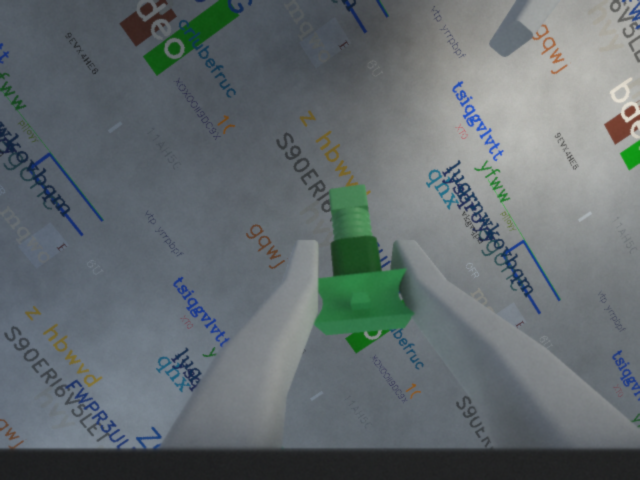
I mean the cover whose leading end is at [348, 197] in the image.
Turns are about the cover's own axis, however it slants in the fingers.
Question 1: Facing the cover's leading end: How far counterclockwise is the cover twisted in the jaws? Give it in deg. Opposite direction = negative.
-8.8

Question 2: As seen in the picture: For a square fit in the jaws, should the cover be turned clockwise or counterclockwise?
Clockwise

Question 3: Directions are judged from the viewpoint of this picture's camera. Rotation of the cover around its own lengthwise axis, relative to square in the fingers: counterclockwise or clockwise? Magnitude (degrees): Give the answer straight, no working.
8.8° counterclockwise

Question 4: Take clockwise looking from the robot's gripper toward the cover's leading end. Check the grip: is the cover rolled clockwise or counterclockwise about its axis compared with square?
Counterclockwise
